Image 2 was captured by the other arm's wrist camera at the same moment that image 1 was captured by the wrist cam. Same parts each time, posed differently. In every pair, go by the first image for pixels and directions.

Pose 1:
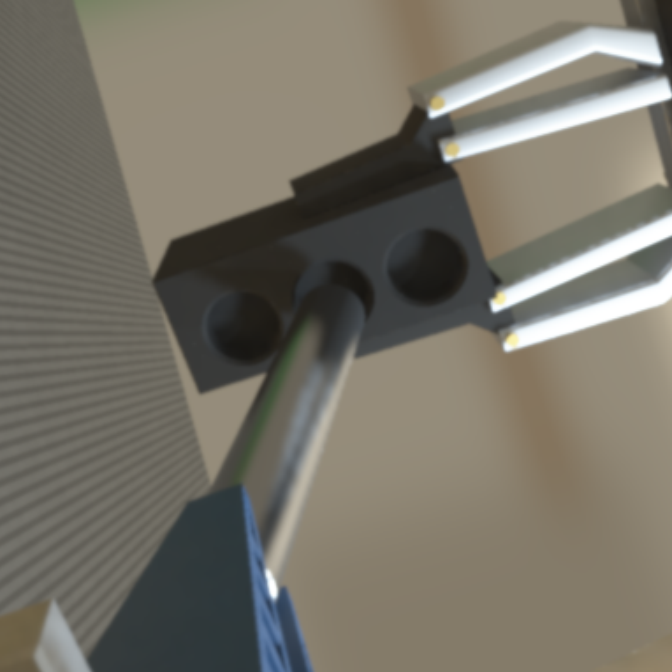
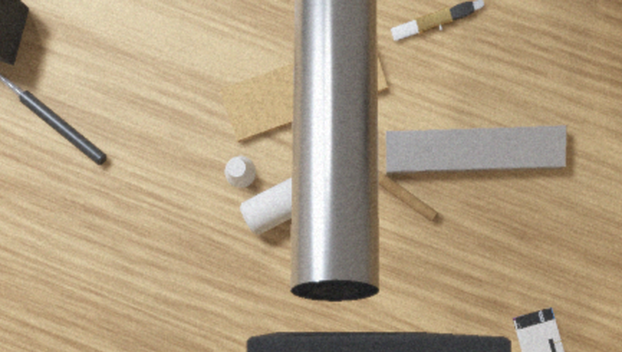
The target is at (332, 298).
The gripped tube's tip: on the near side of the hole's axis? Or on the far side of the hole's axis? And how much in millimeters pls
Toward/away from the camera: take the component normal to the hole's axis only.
far side, 2.1 mm
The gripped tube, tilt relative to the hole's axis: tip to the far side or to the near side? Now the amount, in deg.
near side, 2.3°
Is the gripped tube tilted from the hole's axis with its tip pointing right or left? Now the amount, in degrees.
right, 11.0°
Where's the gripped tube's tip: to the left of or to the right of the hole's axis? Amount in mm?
left, 0.8 mm
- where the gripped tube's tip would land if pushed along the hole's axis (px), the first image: (330, 304)
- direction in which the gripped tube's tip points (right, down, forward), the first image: [0.24, -0.35, 0.90]

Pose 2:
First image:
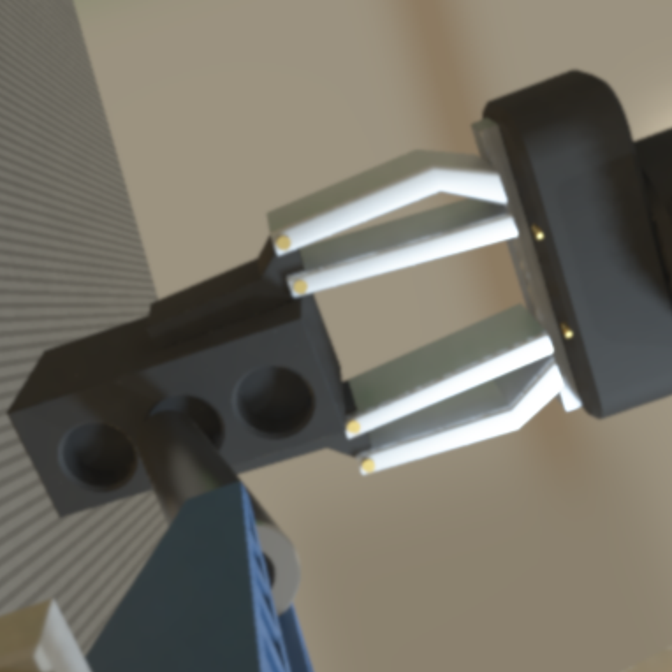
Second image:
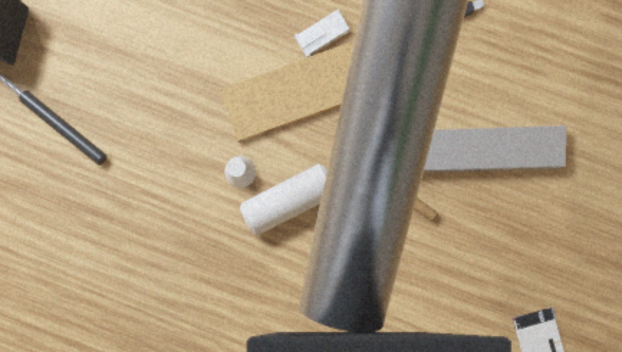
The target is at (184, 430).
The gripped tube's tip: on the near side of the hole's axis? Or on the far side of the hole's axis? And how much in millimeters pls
far side, 2.9 mm
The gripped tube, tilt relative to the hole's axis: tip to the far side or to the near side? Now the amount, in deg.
far side, 21.2°
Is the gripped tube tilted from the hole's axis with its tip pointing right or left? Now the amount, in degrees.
left, 9.3°
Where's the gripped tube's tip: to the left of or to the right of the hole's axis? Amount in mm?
left, 3.8 mm
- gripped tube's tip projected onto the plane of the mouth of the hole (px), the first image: (170, 435)
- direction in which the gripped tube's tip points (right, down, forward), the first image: [-0.19, -0.02, 0.98]

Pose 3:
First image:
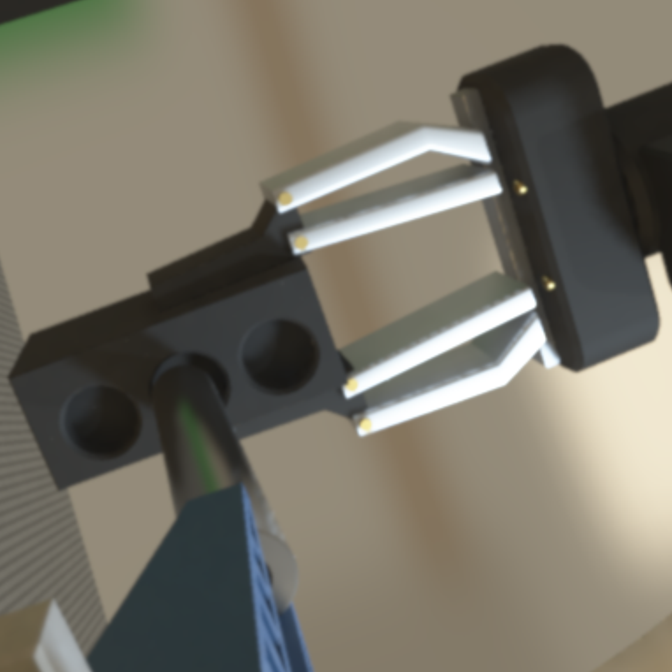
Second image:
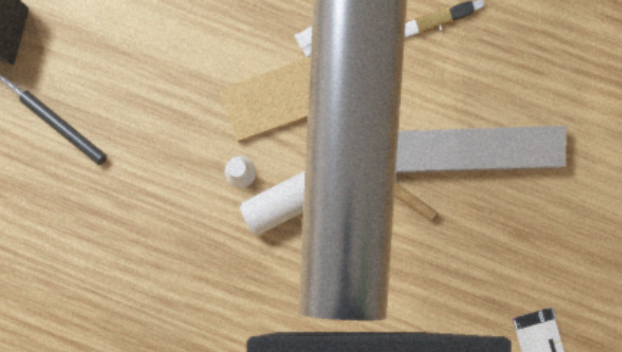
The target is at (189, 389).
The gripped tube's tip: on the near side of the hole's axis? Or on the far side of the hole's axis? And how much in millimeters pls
far side, 0.8 mm
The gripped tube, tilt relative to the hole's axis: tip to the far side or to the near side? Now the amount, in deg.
far side, 4.7°
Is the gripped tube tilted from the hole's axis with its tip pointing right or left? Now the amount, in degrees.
left, 4.7°
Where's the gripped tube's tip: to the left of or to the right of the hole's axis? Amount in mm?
left, 2.0 mm
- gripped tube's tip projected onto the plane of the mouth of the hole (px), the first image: (183, 391)
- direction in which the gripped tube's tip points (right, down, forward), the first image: [-0.14, -0.14, 0.98]

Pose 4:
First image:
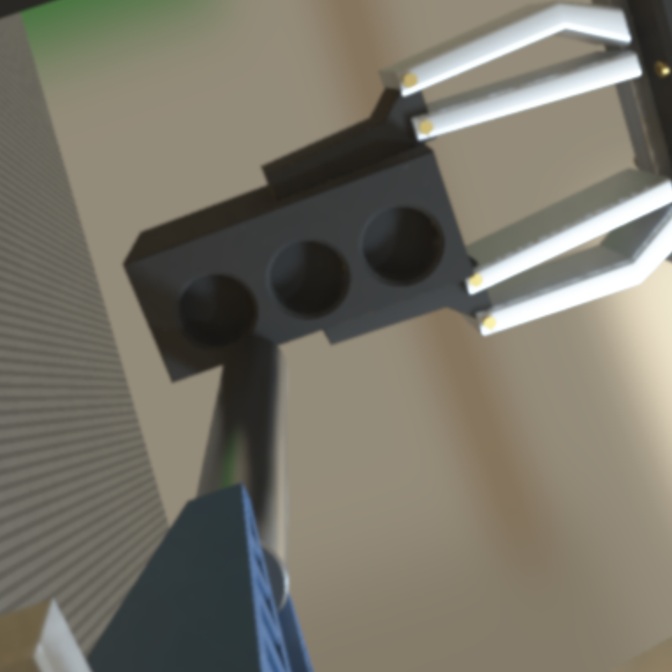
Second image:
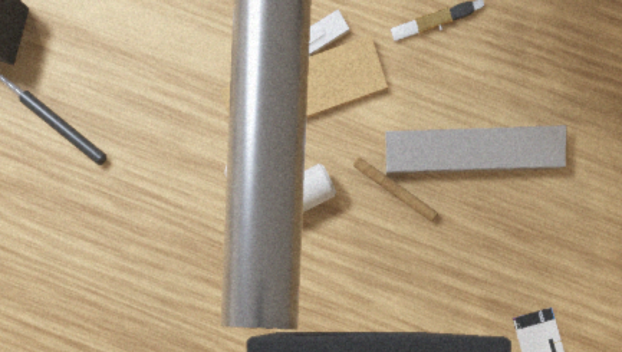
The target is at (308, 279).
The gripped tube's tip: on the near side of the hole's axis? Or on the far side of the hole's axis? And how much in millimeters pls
far side, 26.5 mm
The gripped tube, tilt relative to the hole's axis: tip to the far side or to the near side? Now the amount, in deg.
far side, 2.1°
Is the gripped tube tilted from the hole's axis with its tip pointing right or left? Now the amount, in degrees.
right, 1.5°
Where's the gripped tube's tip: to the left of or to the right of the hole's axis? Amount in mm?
left, 18.5 mm
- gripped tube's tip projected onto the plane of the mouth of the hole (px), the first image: (254, 366)
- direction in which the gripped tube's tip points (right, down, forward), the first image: [0.04, -0.22, 0.98]

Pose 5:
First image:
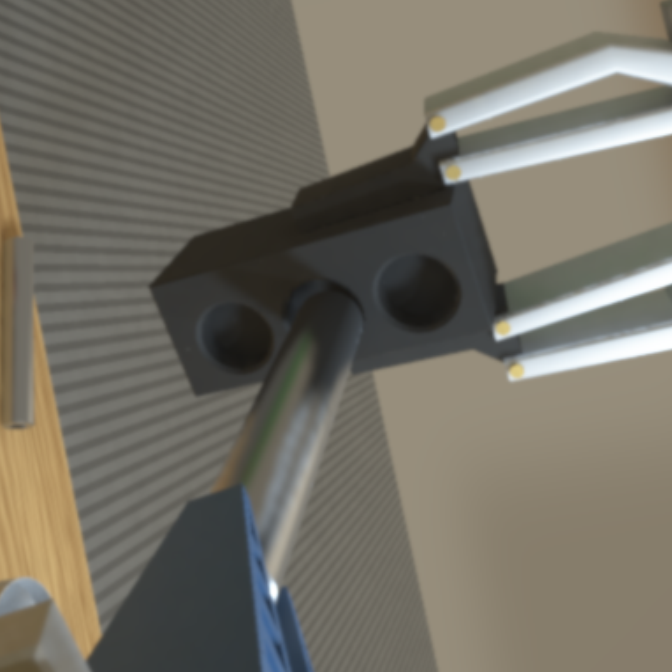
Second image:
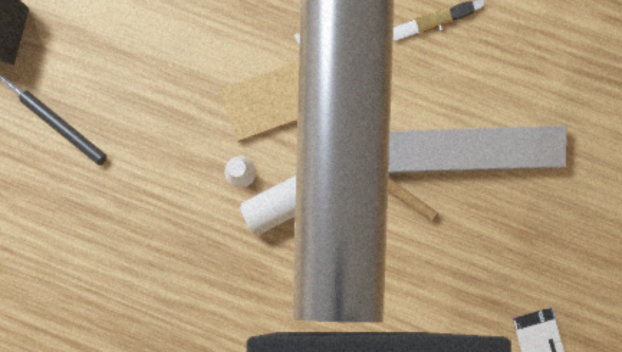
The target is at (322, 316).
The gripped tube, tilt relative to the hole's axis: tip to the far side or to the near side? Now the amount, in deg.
far side, 2.5°
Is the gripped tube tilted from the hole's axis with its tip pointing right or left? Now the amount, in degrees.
left, 0.6°
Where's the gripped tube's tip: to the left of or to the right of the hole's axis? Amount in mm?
right, 2.8 mm
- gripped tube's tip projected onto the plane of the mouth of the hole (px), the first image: (331, 318)
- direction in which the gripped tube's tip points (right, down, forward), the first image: [0.24, -0.34, 0.91]
